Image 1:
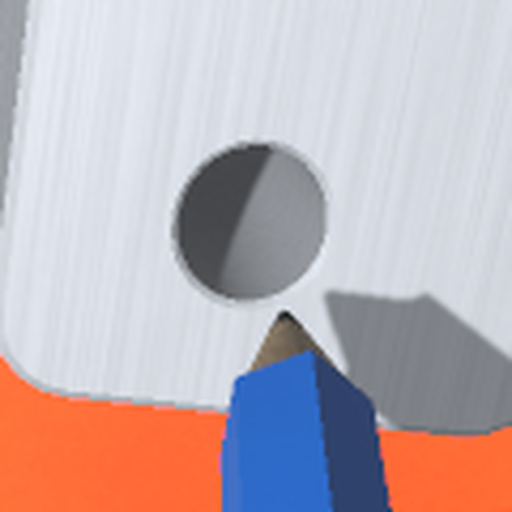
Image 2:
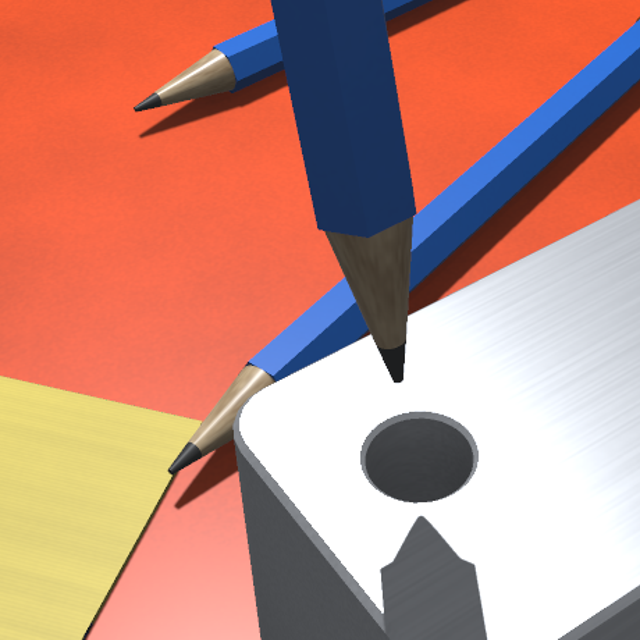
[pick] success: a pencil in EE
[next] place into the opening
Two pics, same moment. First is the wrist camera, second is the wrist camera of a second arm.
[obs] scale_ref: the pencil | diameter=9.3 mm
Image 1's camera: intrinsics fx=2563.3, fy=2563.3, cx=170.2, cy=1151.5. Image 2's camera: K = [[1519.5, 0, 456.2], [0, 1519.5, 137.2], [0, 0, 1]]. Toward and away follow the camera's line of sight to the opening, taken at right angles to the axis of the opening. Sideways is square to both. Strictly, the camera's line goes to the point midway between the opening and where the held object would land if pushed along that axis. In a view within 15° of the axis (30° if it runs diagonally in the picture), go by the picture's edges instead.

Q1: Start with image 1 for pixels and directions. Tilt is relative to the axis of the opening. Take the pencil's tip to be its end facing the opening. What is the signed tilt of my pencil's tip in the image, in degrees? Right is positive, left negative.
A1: 8°
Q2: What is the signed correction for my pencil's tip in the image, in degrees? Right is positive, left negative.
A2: -8°
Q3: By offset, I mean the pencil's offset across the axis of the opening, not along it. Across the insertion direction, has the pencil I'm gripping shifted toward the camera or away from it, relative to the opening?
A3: It has shifted away from the camera.
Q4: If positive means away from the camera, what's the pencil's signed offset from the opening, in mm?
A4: +1.7 mm
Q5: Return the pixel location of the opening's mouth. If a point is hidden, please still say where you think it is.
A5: (253, 226)
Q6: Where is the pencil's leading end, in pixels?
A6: (284, 317)
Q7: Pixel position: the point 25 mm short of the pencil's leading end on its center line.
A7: (300, 473)
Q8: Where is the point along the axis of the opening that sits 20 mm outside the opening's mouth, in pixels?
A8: (318, 329)
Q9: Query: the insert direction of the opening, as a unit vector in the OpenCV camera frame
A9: [-0.17, -0.59, 0.79]
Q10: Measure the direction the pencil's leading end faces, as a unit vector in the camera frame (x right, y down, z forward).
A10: [0.00, -0.61, 0.80]
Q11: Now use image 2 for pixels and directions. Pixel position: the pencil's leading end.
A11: (398, 379)
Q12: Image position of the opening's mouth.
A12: (419, 455)
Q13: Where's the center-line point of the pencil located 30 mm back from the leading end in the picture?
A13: (343, 83)
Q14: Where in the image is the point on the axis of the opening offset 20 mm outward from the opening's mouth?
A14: (415, 299)
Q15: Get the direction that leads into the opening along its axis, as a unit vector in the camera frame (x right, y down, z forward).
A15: [0.00, 0.79, 0.61]
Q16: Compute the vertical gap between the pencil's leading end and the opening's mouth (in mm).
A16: 11.6 mm
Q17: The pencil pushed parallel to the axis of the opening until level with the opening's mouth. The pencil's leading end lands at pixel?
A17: (401, 467)
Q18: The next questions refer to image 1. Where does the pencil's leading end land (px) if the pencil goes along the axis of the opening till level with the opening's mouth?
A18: (249, 258)
